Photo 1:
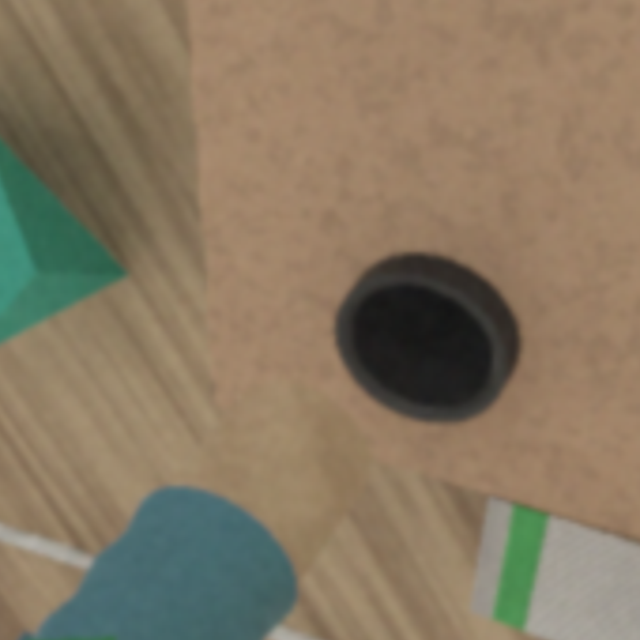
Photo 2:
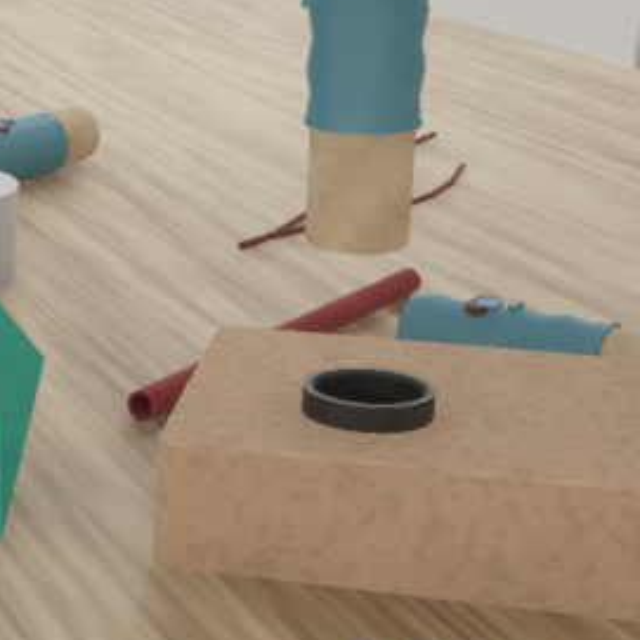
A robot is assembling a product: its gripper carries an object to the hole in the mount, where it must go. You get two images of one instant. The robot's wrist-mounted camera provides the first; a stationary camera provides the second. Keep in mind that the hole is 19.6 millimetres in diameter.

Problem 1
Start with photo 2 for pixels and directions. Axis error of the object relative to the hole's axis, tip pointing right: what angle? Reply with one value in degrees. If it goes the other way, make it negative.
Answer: 1
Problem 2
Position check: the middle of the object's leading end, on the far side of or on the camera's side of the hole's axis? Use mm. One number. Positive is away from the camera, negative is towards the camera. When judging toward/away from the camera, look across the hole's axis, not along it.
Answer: 4
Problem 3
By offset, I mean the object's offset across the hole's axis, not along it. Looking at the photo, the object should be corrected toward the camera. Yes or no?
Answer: Yes
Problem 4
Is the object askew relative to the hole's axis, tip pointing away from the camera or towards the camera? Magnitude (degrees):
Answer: 0 degrees
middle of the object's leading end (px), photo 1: [302, 440]
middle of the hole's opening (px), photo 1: [417, 351]
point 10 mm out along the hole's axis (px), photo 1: [387, 396]
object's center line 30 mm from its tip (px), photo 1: [178, 606]
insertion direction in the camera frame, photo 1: [0.52, -0.63, 0.58]
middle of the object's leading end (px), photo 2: [356, 243]
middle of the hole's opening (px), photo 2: [368, 386]
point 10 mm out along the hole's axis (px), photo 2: [372, 334]
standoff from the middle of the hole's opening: 26 mm
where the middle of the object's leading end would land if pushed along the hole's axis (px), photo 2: [346, 378]
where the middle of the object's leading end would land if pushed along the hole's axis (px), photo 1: [388, 320]
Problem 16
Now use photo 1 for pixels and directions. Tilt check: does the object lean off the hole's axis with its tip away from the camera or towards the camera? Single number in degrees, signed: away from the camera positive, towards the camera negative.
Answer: 0
